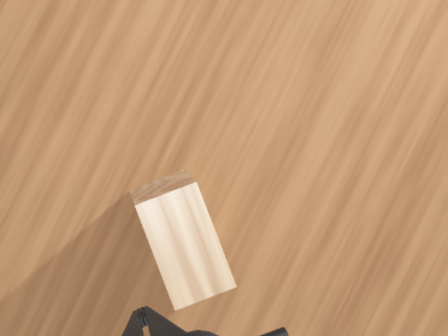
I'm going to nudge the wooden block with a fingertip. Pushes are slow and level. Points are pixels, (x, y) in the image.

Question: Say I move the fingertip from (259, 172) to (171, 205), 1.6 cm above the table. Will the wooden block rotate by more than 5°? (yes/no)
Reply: yes
